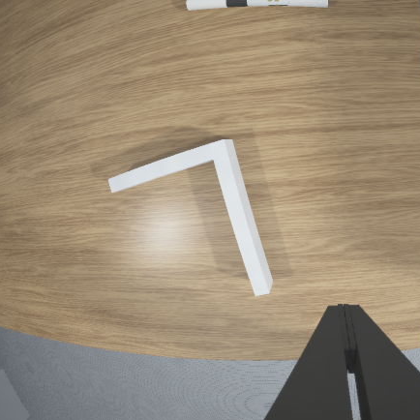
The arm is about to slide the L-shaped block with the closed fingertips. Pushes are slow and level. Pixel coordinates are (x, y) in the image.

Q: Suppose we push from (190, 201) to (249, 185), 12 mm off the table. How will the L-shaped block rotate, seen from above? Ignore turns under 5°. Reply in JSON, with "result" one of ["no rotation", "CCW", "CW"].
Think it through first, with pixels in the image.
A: In the image, it goes mostly right.
The center of mass is at (205, 195).
The push's line passes through the center of mass.
Pushing right, through the center of mass, slides it with almost no turn.
Answer: {"result": "no rotation"}
